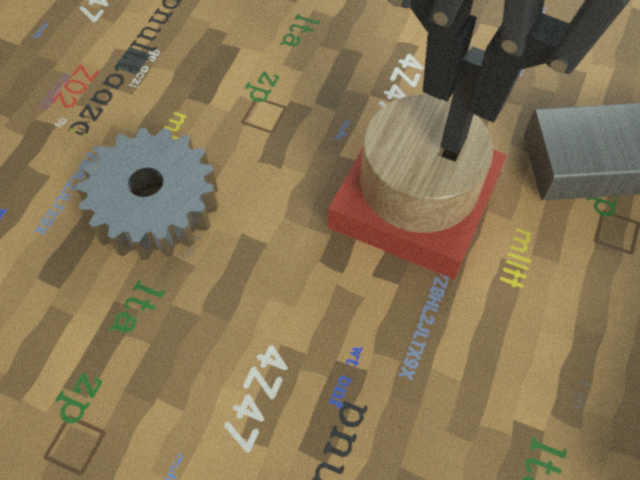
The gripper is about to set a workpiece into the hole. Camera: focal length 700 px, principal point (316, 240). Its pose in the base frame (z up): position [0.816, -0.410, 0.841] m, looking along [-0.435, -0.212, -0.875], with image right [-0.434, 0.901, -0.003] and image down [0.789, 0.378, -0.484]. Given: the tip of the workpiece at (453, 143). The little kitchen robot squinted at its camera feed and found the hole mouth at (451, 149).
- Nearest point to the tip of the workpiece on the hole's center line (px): (452, 145)
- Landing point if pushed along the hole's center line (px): (452, 147)
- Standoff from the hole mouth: 2.4 mm
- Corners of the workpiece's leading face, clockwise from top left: (449, 133), (466, 139), (456, 153), (439, 146)

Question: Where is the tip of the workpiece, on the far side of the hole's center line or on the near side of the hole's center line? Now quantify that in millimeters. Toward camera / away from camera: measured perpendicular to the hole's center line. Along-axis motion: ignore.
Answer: Far side, 1.0 mm

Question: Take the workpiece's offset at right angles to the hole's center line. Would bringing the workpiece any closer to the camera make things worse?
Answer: No

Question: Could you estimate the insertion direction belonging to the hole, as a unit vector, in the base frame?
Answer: [0.00, 0.00, -1.00]

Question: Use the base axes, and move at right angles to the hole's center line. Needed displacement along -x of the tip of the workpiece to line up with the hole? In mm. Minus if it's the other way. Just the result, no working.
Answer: -1.0

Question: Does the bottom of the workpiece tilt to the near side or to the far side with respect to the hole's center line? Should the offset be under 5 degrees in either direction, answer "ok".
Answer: Near side

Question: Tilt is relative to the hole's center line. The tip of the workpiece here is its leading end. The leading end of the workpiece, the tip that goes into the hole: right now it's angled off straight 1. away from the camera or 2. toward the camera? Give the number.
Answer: 2
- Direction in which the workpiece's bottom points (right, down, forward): [-0.06, 0.67, 0.74]

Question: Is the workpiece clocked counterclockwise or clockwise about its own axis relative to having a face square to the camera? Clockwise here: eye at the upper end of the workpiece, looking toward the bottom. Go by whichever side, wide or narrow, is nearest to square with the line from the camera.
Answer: Clockwise
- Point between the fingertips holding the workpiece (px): (463, 96)
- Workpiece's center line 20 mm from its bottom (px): (465, 98)
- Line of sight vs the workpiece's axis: 52 degrees
